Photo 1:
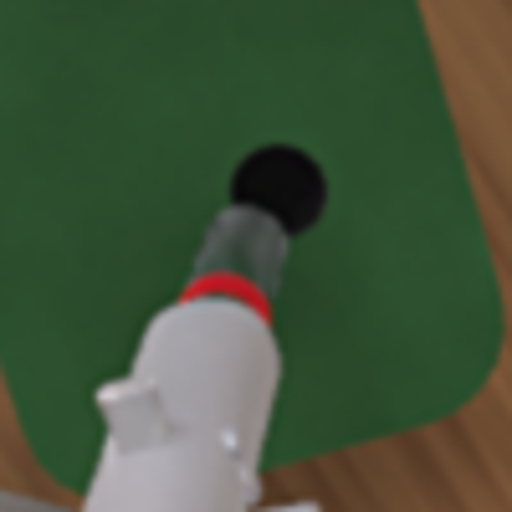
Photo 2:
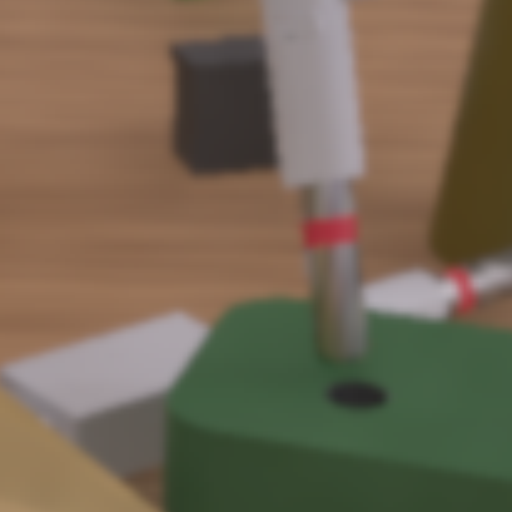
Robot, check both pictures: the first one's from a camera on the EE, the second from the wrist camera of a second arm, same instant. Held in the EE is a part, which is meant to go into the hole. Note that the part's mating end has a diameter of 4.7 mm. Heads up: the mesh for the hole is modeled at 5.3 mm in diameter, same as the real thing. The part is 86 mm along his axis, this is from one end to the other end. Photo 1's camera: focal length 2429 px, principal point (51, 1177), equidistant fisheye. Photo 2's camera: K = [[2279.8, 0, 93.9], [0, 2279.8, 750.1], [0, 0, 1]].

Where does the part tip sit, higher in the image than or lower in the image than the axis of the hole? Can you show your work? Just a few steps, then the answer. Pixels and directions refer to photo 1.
Tip at (247, 238), hole at (278, 191)
Gap along the axis ≈ 1.8 mm
Pushed straight in, it lands at (245, 235)
Its miss has a component of 44.3 px down in the image
Scale that way ≈ 17.21 px/mm
Offset = 44.3 / 17.21 = 2.6 mm
Answer: lower
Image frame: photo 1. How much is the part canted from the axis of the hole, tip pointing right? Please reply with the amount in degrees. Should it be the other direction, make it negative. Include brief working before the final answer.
Tip at (247, 238)
20 mm back along its center line: (198, 400)
If it were straight, that would be at (275, 276)
The difference has a component of 72.3 px left
At about 20.57 px/mm, that's 72.3 / 20.57 = 3.5 mm
Its tail end leans asin(3.5 / 20) = 10° that way, so its tip points right
Answer: 10
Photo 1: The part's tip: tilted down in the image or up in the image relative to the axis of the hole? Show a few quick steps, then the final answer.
Tip at (247, 238)
20 mm back along its center line: (198, 400)
If it were straight, that would be at (275, 276)
The difference has a component of 128.8 px down in the image
At about 20.04 px/mm, that's 128.8 / 20.04 = 6.4 mm
Its tail end leans asin(6.4 / 20) = 19° that way, so its tip points up in the image
Answer: up
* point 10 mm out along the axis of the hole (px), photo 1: (293, 206)
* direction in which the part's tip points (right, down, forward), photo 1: [0.19, -0.71, 0.67]
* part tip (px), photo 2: (343, 360)
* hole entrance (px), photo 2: (356, 395)
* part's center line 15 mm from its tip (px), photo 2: (324, 183)
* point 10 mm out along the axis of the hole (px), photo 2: (367, 285)
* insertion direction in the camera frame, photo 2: [-0.02, 0.82, 0.57]
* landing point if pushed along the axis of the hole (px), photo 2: (342, 379)
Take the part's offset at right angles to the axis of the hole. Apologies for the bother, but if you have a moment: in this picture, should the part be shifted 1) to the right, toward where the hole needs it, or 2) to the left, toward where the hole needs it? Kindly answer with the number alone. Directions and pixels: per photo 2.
1
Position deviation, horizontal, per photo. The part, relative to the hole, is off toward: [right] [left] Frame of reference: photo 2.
Left
